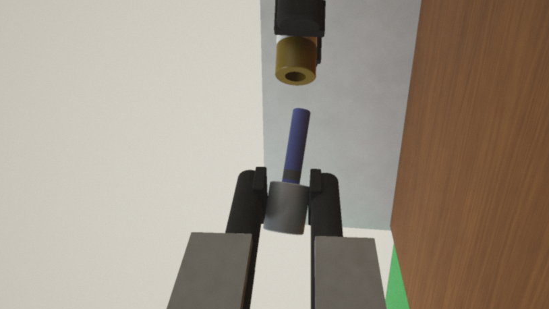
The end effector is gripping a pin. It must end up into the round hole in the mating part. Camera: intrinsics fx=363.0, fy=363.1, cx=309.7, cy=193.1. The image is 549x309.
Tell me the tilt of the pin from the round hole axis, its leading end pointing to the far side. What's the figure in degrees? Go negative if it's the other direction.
-7
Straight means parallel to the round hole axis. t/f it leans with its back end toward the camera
false
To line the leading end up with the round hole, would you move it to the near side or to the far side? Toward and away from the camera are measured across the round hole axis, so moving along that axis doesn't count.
near side
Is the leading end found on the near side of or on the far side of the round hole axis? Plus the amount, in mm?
4.2 mm to the far side
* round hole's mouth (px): (295, 76)
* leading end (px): (301, 110)
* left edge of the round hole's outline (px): (284, 76)
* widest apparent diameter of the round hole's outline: 21 px
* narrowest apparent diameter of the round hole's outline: 10 px
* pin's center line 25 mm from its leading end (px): (294, 159)
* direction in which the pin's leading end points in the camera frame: [0.15, -0.99, 0.04]
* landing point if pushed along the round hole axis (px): (302, 81)
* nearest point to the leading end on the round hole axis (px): (294, 106)
